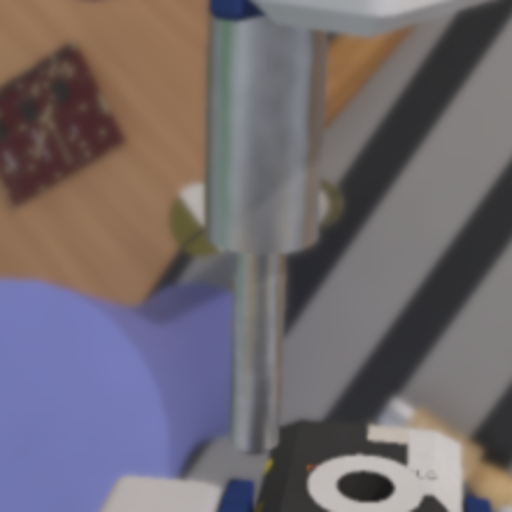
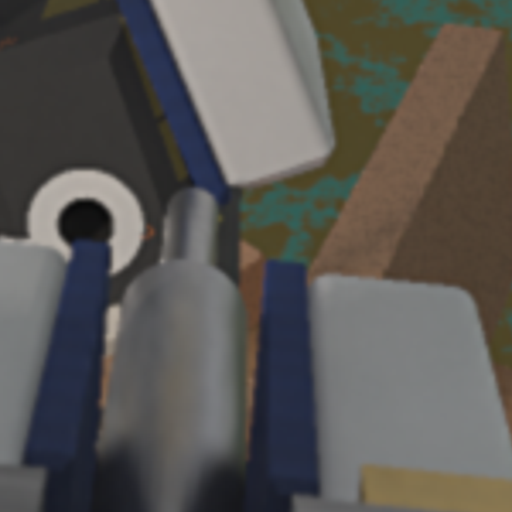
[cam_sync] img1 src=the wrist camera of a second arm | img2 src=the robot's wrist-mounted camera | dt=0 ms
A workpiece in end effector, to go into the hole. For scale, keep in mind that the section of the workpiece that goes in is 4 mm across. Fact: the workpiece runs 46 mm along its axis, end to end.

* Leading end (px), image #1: [253, 445]
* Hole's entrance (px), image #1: [365, 486]
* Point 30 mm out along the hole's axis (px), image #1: [389, 122]
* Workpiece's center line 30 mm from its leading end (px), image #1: [266, 77]
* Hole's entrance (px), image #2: [85, 224]
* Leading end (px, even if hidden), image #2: [193, 209]
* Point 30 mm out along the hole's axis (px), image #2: [39, 428]
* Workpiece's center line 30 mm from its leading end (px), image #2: [175, 414]
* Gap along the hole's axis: 2.6 mm
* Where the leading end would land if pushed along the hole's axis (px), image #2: [194, 195]
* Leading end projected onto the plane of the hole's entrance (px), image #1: [252, 474]
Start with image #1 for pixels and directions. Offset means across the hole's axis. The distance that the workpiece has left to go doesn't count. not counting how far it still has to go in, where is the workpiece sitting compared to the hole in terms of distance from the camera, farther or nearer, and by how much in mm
farther, 1.0 mm
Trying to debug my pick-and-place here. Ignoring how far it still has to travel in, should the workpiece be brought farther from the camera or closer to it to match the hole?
Closer
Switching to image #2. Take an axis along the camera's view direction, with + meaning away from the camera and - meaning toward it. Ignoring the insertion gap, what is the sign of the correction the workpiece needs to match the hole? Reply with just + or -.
+
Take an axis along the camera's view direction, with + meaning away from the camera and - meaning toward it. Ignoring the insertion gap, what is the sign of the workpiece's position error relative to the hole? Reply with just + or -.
-
